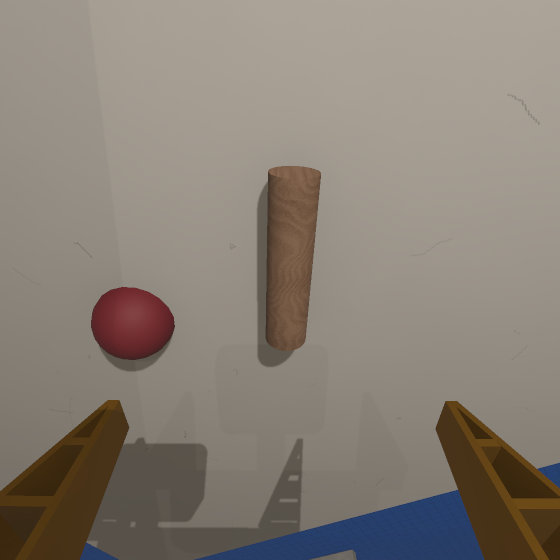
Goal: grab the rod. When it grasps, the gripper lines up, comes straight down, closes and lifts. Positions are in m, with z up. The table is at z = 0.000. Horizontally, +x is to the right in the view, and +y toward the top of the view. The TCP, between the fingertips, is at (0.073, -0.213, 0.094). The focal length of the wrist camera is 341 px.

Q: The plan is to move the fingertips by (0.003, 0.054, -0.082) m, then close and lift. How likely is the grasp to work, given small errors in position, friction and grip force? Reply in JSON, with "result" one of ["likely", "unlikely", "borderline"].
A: {"result": "likely"}
